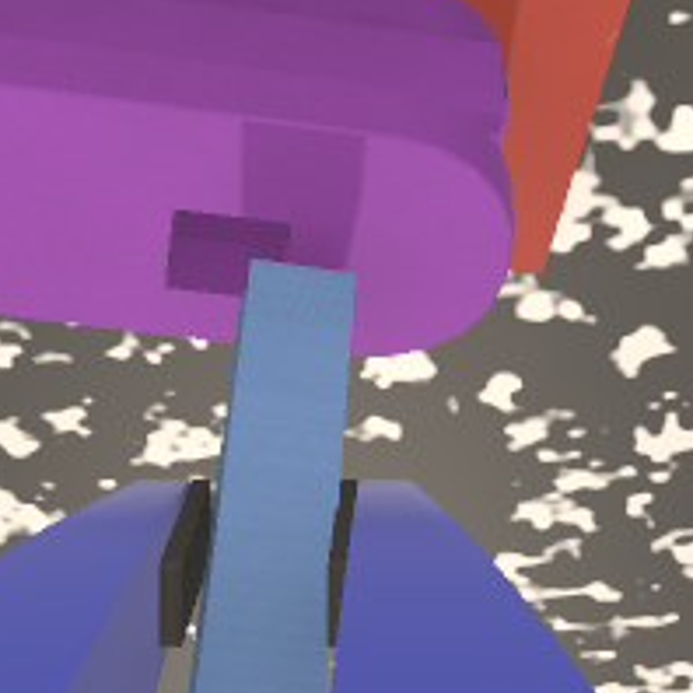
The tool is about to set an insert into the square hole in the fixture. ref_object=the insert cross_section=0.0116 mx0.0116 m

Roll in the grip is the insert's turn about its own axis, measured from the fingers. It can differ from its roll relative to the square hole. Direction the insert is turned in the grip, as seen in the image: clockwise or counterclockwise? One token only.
clockwise
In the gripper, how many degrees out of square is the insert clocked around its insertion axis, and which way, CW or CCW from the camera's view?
12° CW
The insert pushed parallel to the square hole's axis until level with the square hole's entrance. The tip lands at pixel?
x=297, y=274
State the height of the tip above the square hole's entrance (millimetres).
3 mm
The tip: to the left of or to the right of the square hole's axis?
Right
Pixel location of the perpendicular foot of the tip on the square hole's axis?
x=224, y=275
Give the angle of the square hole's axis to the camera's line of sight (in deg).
49°
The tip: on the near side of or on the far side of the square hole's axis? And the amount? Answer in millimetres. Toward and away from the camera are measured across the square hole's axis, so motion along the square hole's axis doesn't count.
Far side, 2 mm
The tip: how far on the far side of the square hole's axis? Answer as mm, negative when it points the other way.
2
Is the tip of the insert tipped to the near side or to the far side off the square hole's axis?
Near side
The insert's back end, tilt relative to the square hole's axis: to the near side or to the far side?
Far side
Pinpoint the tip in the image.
x=296, y=293
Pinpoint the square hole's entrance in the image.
x=227, y=256
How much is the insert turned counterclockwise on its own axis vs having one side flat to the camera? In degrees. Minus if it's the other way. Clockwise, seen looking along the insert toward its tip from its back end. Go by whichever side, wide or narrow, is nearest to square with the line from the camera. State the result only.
-5
